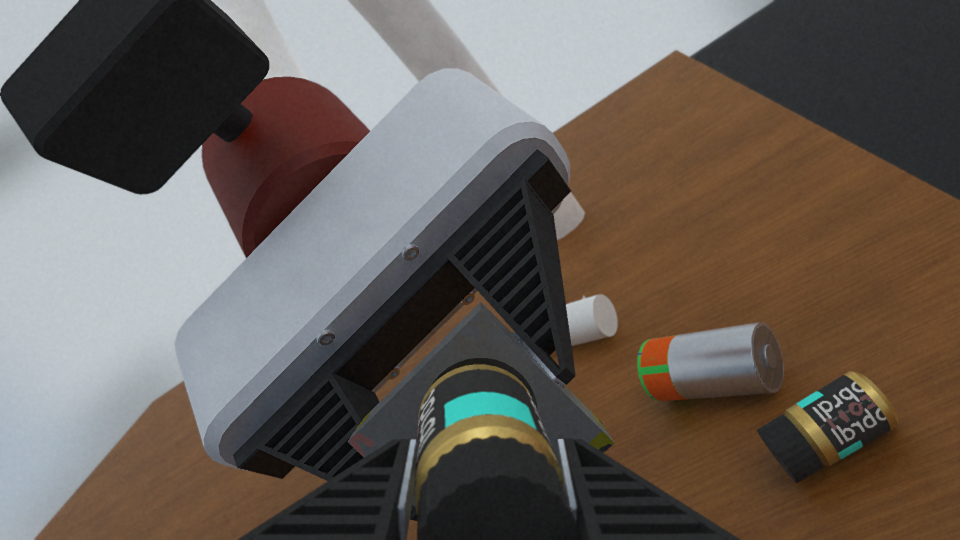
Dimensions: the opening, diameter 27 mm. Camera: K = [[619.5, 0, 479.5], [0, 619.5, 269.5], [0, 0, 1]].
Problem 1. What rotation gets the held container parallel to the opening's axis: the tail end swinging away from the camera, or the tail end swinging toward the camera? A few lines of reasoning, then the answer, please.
Leading end at (476, 416)
30 mm back along its center line: (489, 493)
If it were straight, that would be at (475, 469)
The difference has a component of 24.1 px away from the camera
At about 5.81 px/mm, that's 24.1 / 5.81 = 4.1 mm
Its tail end leans asin(4.1 / 30) = 8° that way, so its leading end points toward the camera
Final answer: Toward
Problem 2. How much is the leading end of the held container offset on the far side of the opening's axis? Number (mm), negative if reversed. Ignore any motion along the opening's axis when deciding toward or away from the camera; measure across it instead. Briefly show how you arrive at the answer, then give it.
Leading end at (476, 416), opening at (480, 414)
Gap along the axis ≈ 11.6 mm
Pushed straight in, it lands at (477, 401)
Its miss has a component of 12.9 px toward the camera
Scale that way ≈ 4.19 px/mm
Offset = 12.9 / 4.19 = 3.1 mm
Final answer: -3.1
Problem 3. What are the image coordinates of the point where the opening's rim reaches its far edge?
(479, 470)
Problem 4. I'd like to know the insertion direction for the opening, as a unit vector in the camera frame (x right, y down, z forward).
[0.00, -0.06, 1.00]
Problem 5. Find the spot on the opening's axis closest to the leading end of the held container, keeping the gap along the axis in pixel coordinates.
(480, 430)
